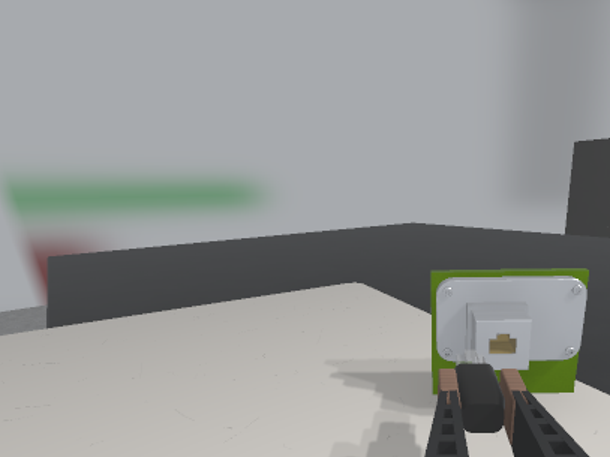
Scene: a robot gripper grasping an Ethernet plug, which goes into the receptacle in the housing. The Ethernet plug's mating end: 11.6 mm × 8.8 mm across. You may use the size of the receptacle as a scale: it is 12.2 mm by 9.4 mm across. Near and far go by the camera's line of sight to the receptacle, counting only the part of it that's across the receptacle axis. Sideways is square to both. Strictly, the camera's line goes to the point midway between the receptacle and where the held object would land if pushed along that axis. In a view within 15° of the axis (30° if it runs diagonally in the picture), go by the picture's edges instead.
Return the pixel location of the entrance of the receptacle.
(502, 346)

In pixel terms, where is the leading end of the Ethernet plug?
(469, 361)

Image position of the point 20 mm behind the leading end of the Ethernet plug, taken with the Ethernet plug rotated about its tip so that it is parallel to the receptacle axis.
(474, 383)

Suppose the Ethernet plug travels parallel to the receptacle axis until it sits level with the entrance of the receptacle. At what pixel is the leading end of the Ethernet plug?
(467, 352)

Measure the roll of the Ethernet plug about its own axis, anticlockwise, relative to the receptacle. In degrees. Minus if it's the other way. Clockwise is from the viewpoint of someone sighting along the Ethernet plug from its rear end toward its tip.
-0.8

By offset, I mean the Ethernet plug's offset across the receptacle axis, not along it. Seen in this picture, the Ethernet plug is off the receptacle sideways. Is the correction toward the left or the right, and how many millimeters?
Toward the right, 16.3 mm

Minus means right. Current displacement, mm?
16.3 mm

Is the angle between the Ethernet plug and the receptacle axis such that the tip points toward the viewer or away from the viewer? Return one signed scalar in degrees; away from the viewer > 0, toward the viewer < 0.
-0.1
